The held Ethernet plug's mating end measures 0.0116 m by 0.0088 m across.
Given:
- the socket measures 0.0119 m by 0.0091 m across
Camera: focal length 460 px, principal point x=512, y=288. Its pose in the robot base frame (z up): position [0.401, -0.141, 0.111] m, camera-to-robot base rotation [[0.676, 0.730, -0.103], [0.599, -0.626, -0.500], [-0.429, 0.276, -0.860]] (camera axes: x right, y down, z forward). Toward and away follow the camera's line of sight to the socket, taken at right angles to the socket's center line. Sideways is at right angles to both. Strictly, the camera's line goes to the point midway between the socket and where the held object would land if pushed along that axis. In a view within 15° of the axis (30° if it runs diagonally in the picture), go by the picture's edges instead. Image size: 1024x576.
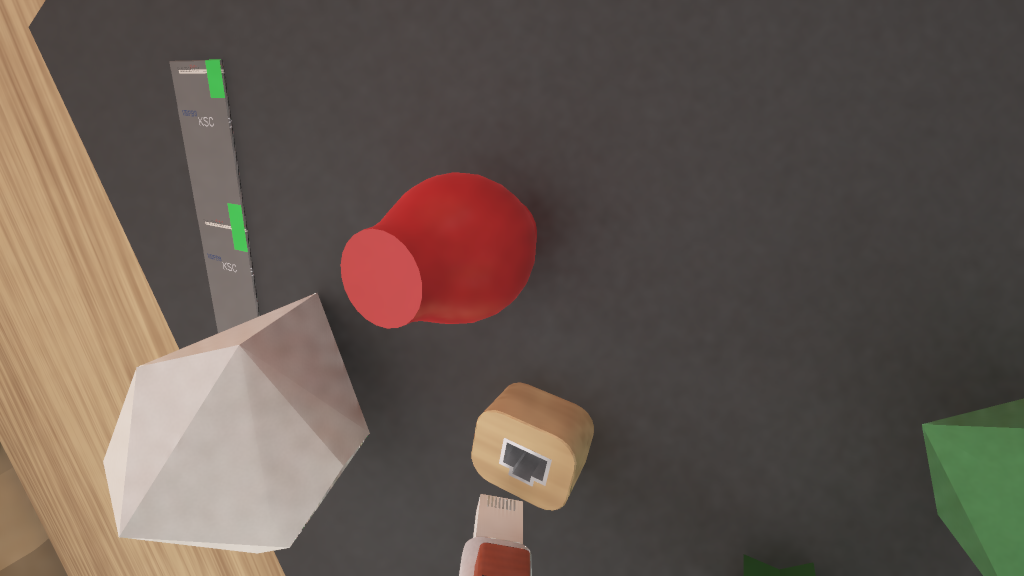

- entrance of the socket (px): x=524, y=461
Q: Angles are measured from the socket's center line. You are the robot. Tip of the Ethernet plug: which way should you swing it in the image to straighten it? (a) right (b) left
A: a
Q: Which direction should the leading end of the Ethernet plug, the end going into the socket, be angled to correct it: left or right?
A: right
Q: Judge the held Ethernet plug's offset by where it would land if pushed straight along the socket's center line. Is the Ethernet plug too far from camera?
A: Yes
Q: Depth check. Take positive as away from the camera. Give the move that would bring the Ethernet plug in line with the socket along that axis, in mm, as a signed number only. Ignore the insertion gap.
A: -13.9
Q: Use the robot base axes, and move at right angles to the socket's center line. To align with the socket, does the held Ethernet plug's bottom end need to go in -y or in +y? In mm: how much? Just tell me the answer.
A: +y, 13.2 mm
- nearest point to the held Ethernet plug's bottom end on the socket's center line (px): x=517, y=472
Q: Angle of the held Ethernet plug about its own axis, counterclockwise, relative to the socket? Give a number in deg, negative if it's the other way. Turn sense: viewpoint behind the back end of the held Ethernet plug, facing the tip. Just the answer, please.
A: -2
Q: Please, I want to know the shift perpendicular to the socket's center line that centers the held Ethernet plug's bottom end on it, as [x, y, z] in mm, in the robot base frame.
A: [-4.6, 13.2, 0.0]
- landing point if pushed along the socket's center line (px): x=506, y=494
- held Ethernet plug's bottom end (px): x=499, y=506
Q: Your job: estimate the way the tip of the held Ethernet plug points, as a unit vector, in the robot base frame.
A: [-0.34, -0.24, -0.91]
